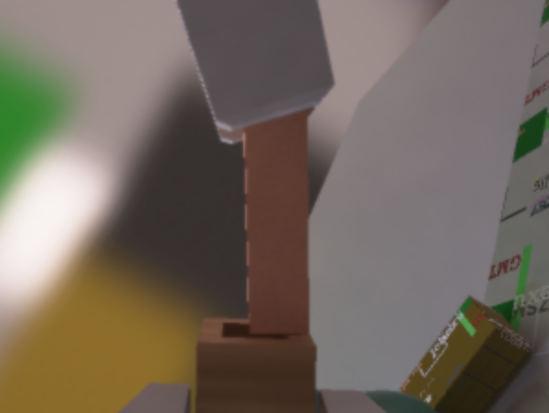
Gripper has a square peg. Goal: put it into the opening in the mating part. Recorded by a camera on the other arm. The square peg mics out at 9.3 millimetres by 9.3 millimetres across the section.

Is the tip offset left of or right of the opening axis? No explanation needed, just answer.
right

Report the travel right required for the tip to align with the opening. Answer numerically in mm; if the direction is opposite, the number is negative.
-4

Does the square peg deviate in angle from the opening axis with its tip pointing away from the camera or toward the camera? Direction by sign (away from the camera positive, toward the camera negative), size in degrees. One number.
12

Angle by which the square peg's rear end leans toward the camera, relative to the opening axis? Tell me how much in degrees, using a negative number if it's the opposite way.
12

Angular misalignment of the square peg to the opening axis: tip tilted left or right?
right

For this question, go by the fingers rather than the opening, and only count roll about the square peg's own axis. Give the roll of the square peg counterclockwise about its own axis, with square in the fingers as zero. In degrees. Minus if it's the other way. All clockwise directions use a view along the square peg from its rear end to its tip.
0

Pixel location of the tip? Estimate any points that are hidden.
(277, 324)

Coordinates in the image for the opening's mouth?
(254, 330)

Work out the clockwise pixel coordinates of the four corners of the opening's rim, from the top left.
(223, 322), (284, 324), (289, 339), (221, 337)

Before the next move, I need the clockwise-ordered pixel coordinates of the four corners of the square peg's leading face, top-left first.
(251, 314), (300, 313), (306, 335), (252, 335)

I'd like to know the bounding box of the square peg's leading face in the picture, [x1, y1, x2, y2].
[251, 313, 306, 335]

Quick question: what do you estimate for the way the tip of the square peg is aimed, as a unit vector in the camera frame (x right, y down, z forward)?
[0.04, 0.99, 0.14]

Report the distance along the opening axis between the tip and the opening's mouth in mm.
1 mm

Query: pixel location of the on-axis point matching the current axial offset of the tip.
(254, 323)

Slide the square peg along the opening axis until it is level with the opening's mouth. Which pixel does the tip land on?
(277, 331)
